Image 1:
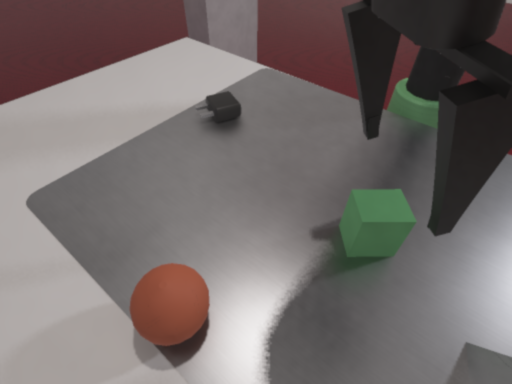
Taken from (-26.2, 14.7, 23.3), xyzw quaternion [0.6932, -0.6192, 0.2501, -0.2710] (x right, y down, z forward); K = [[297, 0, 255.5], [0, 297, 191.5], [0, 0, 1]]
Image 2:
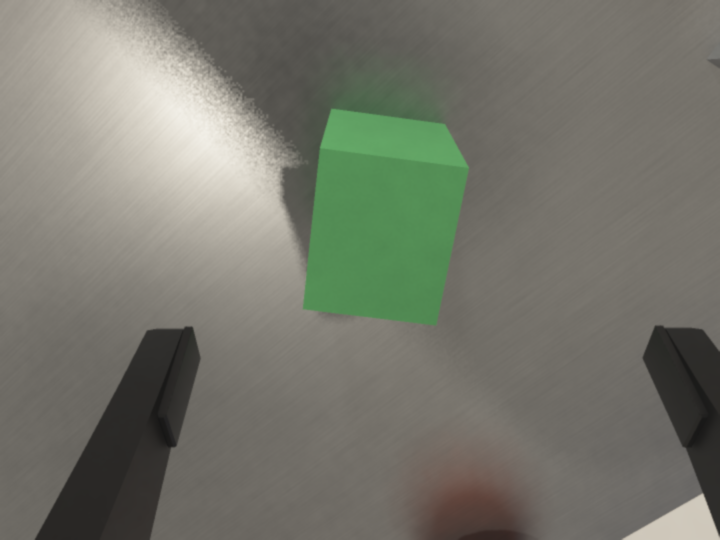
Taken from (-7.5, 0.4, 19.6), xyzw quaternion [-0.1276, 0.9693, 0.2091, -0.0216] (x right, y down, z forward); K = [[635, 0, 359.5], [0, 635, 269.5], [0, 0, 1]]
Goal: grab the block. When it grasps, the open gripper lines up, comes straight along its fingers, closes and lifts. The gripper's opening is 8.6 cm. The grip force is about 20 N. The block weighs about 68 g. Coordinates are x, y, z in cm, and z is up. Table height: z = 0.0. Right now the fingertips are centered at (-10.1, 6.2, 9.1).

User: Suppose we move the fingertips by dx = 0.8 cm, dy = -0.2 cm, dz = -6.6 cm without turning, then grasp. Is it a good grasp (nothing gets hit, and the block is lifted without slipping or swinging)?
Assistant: Yes.

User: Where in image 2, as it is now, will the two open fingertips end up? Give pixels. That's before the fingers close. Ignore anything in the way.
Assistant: (228, 209) and (531, 207)
